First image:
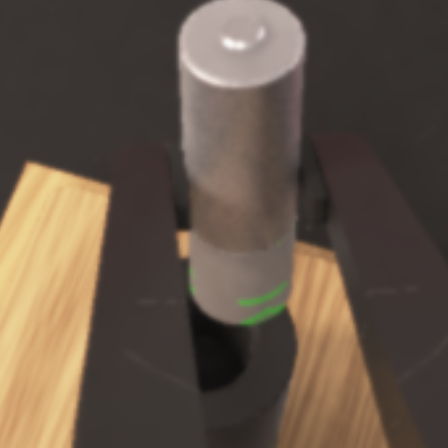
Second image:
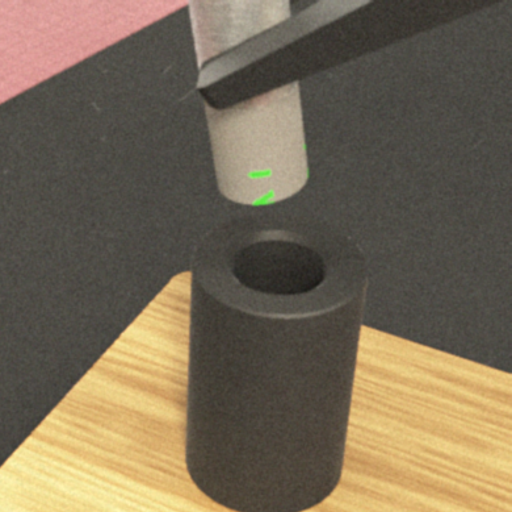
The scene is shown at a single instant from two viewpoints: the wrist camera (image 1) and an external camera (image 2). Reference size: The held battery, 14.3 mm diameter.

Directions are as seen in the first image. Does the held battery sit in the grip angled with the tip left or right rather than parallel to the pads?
Right

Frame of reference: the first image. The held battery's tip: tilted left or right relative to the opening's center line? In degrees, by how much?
3.7° right

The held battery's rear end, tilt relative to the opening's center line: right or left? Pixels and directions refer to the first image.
Left

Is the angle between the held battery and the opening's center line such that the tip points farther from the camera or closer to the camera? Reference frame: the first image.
Closer

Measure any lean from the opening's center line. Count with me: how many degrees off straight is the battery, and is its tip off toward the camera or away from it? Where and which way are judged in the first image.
9.2 degrees, toward the camera.

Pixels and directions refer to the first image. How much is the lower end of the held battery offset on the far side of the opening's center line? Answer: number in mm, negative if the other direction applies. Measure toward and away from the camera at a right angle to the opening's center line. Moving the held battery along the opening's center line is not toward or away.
5
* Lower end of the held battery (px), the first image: (241, 283)
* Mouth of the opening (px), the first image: (201, 340)
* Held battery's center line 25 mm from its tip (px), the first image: (241, 173)
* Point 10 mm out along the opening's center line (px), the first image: (202, 313)
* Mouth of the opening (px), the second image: (279, 261)
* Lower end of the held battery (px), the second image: (262, 180)
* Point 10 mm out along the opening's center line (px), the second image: (283, 209)
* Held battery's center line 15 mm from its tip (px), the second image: (251, 98)
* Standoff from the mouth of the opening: 12 mm
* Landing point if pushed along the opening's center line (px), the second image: (258, 239)
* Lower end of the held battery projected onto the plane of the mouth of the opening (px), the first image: (237, 315)
